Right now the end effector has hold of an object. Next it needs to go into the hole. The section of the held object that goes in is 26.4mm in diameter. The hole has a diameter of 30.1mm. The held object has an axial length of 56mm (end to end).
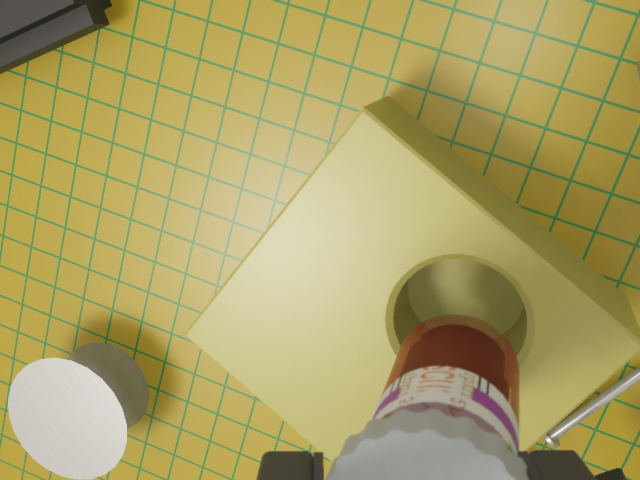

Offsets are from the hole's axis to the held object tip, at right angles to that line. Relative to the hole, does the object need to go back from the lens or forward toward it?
Forward toward the lens, 7 mm.

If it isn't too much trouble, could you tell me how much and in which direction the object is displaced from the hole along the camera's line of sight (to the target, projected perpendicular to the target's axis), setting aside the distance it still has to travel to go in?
7 mm away from the camera

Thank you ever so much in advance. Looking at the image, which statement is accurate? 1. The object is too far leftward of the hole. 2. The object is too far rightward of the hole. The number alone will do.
2

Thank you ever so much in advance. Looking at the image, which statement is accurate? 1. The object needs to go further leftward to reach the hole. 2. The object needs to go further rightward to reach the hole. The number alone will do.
1

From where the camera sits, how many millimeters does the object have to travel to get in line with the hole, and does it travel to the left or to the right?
2 mm, to the left
